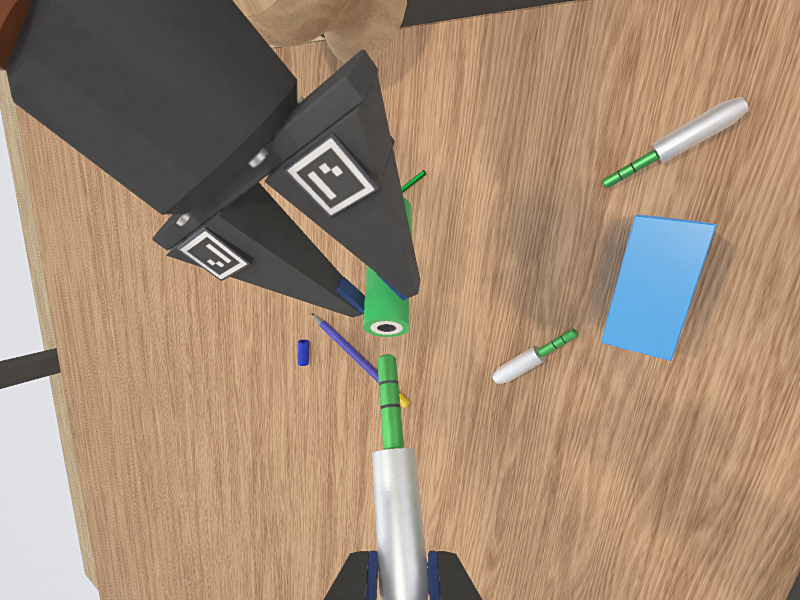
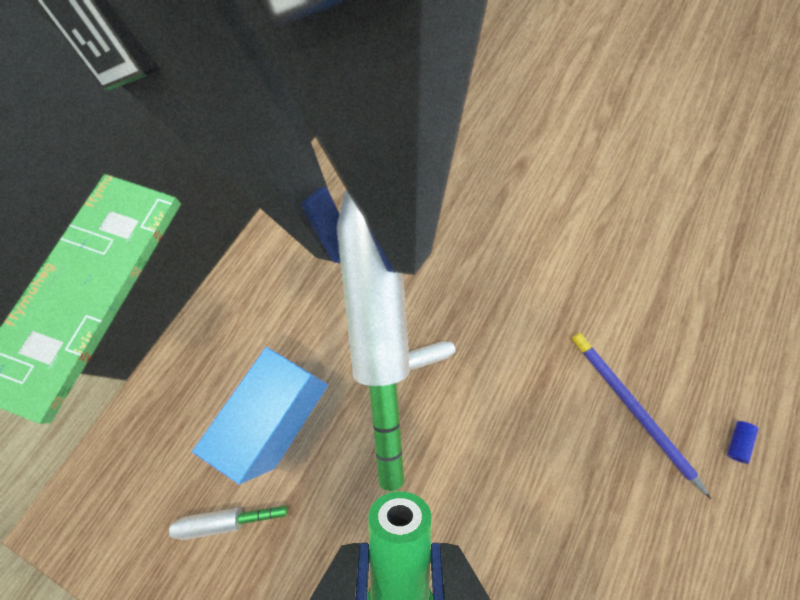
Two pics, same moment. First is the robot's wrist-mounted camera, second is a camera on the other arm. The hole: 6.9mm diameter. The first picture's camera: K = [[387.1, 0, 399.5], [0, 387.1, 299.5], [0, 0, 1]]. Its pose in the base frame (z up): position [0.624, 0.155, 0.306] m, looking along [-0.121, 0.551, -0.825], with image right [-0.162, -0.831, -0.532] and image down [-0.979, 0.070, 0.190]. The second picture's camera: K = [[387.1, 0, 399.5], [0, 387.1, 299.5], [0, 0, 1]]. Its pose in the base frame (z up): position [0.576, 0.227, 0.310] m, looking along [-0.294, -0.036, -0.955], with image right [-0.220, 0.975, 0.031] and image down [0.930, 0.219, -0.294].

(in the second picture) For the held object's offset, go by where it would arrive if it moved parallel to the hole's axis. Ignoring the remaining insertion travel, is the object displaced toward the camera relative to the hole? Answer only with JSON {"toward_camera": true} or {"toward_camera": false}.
{"toward_camera": true}
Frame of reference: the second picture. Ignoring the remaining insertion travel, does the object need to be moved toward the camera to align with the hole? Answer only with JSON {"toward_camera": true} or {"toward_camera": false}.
{"toward_camera": false}
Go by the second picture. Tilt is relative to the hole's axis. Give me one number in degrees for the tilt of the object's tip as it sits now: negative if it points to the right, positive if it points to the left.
-4°
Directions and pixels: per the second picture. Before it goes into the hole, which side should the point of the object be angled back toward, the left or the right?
It should be angled back toward the left.
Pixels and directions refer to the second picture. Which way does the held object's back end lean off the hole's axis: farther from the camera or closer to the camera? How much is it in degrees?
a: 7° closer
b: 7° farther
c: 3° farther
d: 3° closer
c
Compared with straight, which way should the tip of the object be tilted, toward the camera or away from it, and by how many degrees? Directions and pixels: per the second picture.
Away from the camera, 3°
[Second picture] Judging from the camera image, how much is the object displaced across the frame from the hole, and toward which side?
2 mm toward the left
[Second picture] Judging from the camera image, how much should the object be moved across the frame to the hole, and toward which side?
2 mm toward the right
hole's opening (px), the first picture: [386, 328]
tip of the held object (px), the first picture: [386, 356]
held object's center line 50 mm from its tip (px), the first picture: [399, 529]
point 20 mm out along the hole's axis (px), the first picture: [385, 383]
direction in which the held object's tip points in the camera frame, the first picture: [-0.09, -0.88, 0.47]
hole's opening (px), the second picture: [400, 515]
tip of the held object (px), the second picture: [391, 484]
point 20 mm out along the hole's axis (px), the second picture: [400, 450]
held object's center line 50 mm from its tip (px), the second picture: [373, 287]
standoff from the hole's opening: 12 mm
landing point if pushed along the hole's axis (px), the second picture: [392, 522]
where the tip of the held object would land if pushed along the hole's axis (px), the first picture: [387, 324]
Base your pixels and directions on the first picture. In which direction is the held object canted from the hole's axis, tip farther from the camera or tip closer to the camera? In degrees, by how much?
0°
